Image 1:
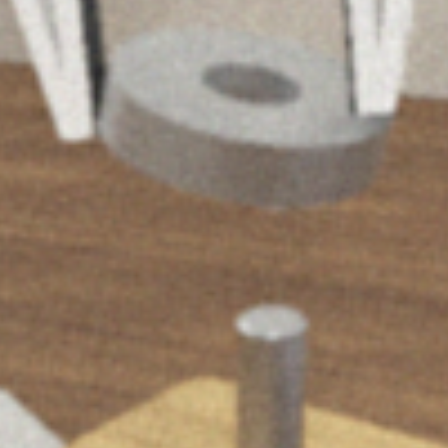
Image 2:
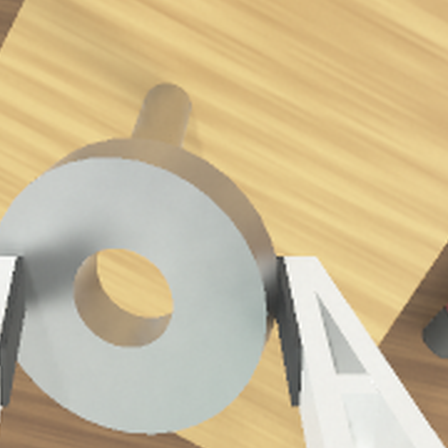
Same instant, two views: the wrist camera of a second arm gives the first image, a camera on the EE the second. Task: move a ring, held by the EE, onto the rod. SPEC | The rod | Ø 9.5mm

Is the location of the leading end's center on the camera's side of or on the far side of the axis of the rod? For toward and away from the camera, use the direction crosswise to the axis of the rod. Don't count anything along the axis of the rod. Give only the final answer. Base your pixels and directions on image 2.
camera's side
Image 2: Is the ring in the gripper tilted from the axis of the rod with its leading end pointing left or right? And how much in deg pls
11.6 degrees right
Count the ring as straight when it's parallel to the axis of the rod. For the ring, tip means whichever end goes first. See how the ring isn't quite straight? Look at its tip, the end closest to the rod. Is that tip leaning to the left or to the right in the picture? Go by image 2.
Right
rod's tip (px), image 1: (272, 317)
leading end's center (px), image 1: (238, 145)
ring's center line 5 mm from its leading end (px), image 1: (246, 109)
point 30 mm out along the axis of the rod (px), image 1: (276, 103)
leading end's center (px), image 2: (143, 270)
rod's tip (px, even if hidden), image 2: (135, 208)
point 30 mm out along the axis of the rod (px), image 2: (105, 307)
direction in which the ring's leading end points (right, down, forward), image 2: [0.31, -0.18, 0.93]
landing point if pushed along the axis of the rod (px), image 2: (163, 192)
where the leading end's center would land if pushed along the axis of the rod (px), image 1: (236, 324)
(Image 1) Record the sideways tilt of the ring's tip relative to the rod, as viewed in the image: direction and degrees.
Left, 10.6°
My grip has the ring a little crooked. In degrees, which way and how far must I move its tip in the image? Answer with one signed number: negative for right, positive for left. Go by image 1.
-10.6°
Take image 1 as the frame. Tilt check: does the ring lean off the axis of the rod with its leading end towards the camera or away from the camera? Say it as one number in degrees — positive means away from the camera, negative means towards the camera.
4.7
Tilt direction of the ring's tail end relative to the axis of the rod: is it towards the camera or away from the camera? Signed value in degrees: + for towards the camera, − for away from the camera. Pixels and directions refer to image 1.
4.7
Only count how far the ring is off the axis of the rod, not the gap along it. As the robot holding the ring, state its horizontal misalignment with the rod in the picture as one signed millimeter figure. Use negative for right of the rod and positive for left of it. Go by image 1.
+4.8 mm
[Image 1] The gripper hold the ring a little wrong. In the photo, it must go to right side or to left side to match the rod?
Right side
